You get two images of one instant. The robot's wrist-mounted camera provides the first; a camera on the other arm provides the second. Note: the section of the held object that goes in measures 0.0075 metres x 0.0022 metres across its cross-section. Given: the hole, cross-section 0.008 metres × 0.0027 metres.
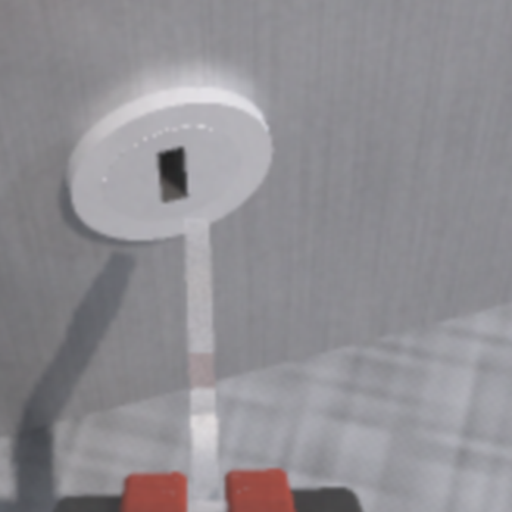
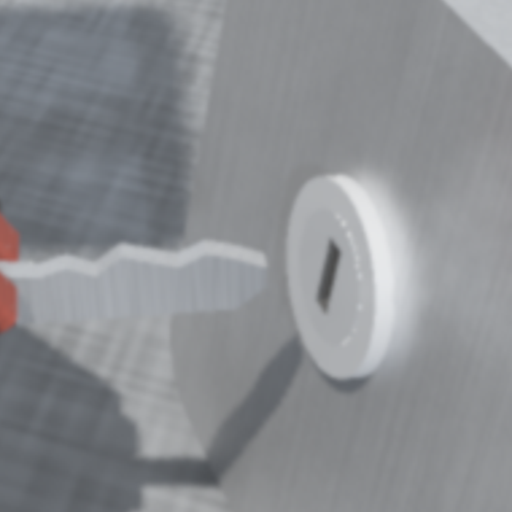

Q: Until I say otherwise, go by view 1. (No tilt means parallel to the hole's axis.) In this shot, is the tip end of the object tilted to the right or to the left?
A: It's tilted to the right.
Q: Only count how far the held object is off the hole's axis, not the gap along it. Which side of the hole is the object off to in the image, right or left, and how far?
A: Right, 0.7 mm
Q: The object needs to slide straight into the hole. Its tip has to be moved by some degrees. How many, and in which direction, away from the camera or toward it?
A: 10 degrees, away from the camera.
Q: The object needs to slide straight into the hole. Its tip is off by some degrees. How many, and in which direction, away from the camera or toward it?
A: 10 degrees, toward the camera.
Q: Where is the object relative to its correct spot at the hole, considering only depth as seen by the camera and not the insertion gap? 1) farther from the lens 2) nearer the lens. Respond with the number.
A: 2
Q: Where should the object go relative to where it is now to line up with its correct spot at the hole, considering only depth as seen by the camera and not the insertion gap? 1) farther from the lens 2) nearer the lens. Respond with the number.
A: 1
